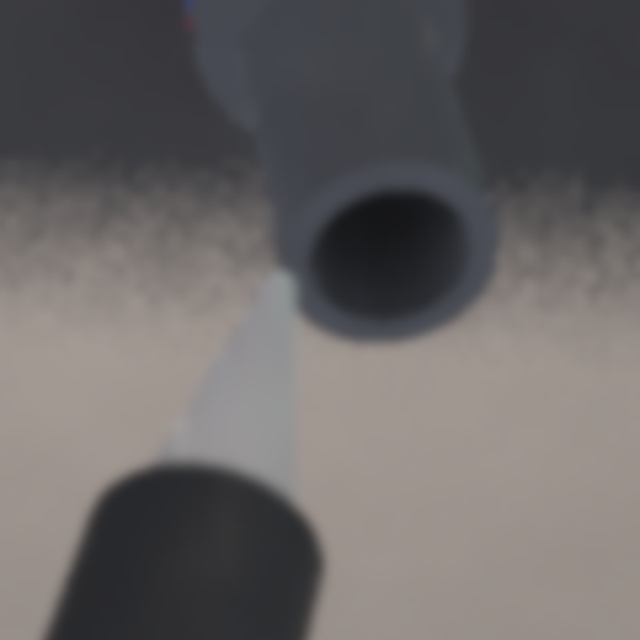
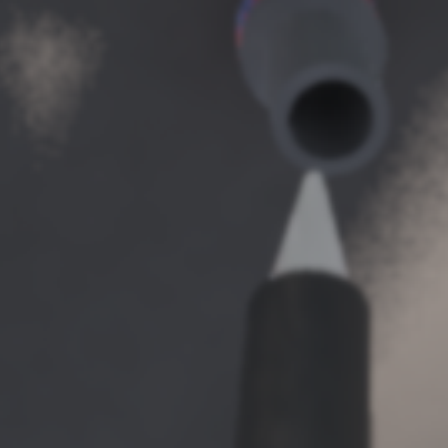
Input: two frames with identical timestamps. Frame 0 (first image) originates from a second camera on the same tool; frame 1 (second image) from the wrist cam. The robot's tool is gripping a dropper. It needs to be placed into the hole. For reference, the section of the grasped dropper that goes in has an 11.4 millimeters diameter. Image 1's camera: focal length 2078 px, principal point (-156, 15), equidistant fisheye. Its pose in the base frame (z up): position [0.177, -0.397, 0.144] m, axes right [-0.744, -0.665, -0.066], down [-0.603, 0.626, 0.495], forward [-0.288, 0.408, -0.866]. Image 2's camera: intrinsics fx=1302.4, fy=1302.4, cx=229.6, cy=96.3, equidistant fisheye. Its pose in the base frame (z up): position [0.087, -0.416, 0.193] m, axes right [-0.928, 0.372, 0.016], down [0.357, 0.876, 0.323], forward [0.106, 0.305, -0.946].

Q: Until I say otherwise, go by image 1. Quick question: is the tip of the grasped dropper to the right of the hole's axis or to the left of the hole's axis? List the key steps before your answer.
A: Leading end at (280, 283), hole at (391, 256)
Gap along the axis ≈ 1.6 mm
Pushed straight in, it lands at (278, 270)
Its miss has a component of 113.3 px left
Scale that way ≈ 13.56 px/mm
Offset = 113.3 / 13.56 = 8.4 mm
Answer: Left
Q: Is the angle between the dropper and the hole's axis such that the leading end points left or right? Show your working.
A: Leading end at (280, 283)
30 mm back along its center line: (197, 572)
If it were straight, that would be at (329, 575)
The difference has a component of 128.3 px left
At about 16.2 px/mm, that's 128.3 / 16.2 = 7.9 mm
Its back end leans asin(7.9 / 30) = 15° that way, so its leading end points right
Answer: Right
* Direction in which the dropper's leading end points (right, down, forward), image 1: [0.33, -0.50, 0.80]
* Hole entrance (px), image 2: (331, 119)
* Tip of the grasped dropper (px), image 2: (313, 178)
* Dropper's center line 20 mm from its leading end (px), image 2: (310, 271)
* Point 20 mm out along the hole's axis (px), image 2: (345, 174)
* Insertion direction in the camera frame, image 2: [-0.02, -0.32, 0.95]
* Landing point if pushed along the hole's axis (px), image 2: (313, 173)
